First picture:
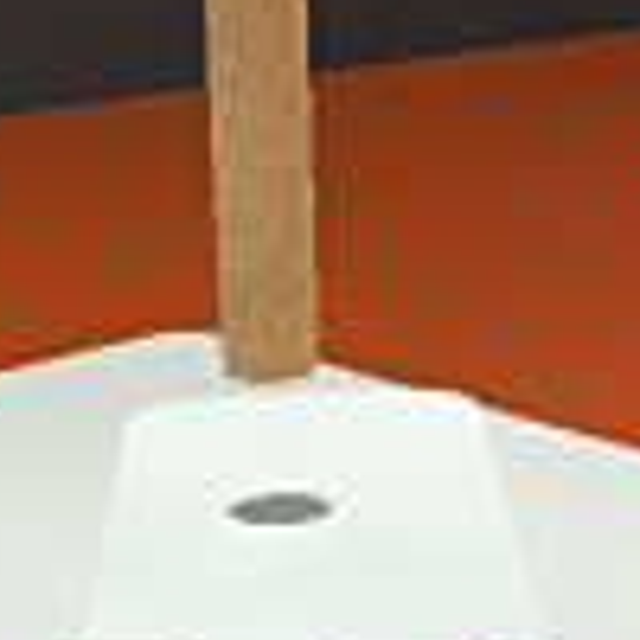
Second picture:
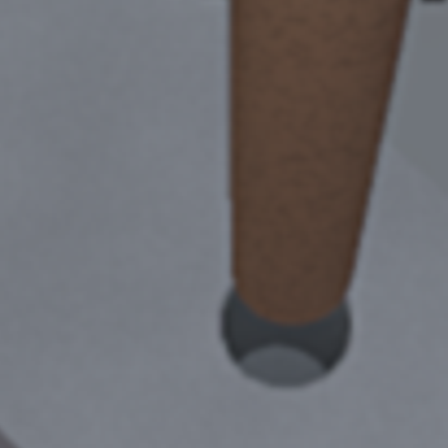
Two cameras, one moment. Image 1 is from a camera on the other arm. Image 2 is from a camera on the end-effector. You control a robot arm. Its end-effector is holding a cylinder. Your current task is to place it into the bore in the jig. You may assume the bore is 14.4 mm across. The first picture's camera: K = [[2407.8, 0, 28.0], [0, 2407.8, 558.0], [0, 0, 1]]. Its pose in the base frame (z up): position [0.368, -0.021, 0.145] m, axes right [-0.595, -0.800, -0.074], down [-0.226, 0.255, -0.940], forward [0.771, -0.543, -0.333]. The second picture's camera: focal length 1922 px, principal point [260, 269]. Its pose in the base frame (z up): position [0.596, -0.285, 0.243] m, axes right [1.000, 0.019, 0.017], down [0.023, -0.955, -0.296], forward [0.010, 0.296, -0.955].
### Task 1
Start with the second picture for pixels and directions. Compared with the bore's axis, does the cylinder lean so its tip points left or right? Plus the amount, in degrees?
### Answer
0°
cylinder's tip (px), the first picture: [270, 370]
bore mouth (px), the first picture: [280, 507]
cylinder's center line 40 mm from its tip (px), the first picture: [258, 67]
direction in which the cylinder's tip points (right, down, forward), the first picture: [0.07, 0.94, 0.33]
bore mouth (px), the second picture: [286, 323]
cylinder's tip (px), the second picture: [292, 263]
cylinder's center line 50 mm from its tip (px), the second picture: [312, 65]
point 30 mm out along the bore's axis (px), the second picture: [295, 238]
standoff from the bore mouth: 19.4 mm
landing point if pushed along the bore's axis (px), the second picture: [286, 316]
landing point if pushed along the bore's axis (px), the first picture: [276, 508]
